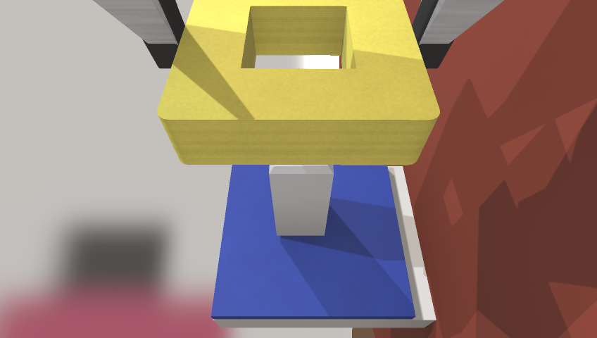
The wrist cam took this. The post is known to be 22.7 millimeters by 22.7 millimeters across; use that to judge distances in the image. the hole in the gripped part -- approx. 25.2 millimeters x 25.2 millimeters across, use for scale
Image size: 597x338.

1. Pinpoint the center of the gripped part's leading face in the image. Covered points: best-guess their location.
(298, 83)
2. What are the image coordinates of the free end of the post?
(301, 145)
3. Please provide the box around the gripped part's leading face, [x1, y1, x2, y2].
[176, 25, 419, 165]
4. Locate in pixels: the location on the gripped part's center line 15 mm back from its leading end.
(298, 35)
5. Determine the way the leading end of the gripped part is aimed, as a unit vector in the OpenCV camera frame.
[0.00, 0.57, 0.82]
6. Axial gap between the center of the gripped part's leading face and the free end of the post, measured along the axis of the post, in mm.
33 mm
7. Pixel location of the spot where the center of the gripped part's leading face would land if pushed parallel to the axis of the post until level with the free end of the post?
(298, 156)
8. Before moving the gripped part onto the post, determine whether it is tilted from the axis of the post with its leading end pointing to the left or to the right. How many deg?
0°
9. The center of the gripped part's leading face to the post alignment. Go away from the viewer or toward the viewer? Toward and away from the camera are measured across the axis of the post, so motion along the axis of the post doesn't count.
away
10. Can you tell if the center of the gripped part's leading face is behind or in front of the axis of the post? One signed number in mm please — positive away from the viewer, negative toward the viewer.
-5
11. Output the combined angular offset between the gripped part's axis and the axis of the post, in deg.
0°
